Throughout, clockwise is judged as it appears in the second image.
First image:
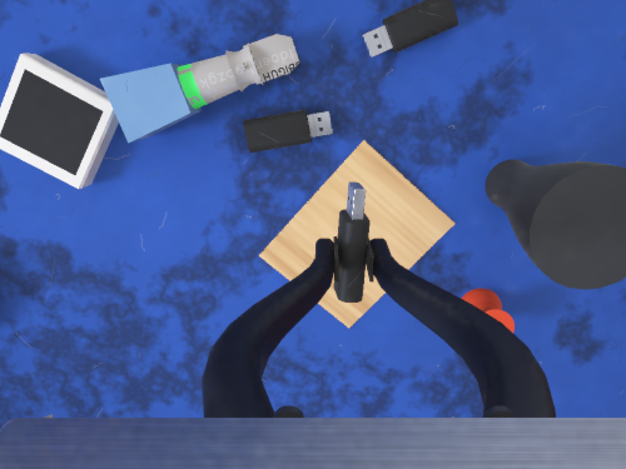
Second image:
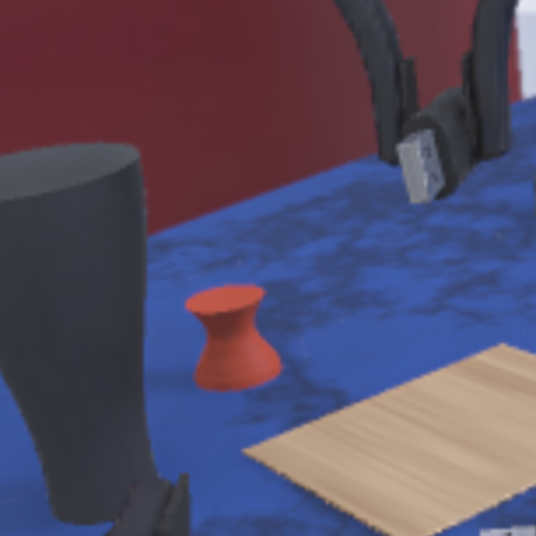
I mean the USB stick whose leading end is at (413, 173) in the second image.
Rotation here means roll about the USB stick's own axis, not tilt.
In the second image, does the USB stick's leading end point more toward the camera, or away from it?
toward
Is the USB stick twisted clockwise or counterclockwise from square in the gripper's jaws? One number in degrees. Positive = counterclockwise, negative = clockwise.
7.9
